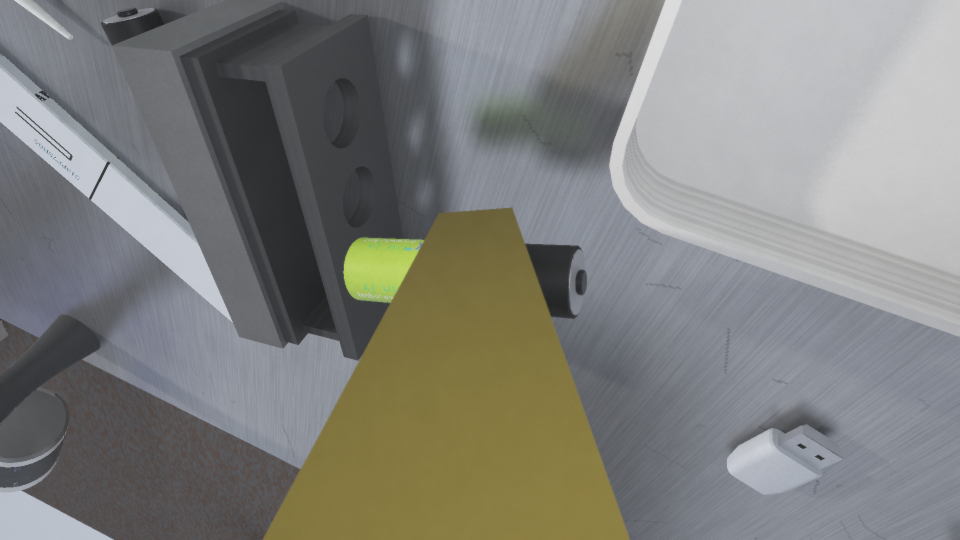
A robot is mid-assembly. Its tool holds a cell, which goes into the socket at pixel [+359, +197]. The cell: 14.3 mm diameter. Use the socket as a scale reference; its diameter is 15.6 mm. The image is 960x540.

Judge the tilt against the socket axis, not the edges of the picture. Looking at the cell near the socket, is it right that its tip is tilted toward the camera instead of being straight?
No

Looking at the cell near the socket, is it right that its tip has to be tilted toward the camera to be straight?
Yes

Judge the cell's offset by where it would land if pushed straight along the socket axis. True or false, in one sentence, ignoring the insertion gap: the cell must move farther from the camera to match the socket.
True, it must move farther from the camera.

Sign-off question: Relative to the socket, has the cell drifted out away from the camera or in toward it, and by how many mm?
In toward the camera, 12 mm

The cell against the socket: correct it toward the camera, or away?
away

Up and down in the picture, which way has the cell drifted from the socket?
Down

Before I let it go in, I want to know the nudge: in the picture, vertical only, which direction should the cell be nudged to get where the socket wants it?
Up

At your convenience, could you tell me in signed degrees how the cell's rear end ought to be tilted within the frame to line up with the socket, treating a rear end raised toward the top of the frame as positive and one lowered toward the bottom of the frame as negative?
-7°

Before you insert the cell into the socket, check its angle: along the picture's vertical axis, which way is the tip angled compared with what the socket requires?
Down

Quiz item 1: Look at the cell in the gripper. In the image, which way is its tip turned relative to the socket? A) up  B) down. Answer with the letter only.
B
